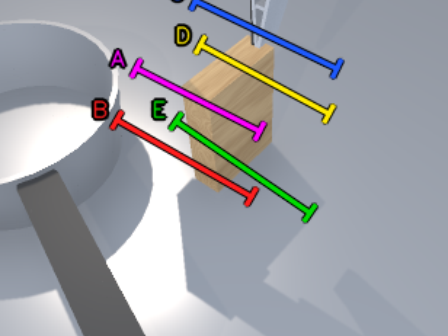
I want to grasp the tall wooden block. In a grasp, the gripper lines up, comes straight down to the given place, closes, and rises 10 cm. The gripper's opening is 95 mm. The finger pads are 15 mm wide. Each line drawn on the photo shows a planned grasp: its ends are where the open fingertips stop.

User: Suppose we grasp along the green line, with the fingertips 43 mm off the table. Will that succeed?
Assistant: No
